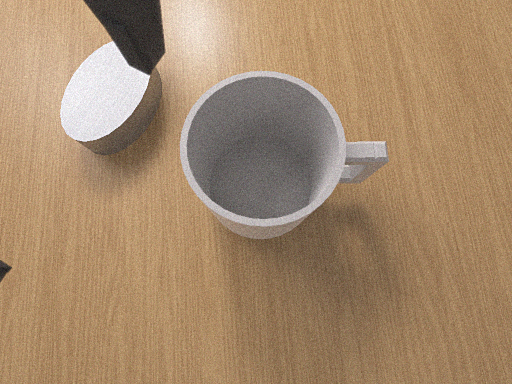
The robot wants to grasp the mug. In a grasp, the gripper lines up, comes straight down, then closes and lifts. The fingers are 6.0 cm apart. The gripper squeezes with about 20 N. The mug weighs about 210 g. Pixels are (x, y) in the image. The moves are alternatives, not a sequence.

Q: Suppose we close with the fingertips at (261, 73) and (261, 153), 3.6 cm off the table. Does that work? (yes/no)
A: yes

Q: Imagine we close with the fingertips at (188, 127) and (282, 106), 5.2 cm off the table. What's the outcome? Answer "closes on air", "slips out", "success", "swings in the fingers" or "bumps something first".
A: bumps something first

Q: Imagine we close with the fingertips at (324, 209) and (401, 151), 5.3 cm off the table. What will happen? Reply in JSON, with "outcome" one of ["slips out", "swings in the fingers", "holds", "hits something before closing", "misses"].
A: {"outcome": "hits something before closing"}

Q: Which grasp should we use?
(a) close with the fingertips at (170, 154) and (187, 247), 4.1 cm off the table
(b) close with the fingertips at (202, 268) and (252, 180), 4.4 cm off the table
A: (b)

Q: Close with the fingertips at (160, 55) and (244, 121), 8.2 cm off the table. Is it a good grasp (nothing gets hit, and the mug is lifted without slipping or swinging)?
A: No

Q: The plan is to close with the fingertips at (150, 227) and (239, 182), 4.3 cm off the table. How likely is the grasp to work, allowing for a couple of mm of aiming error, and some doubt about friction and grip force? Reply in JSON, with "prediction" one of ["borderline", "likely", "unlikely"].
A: {"prediction": "likely"}

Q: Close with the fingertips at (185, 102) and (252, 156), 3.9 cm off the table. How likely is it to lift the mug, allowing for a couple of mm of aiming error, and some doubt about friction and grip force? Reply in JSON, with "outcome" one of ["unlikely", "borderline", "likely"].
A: {"outcome": "likely"}
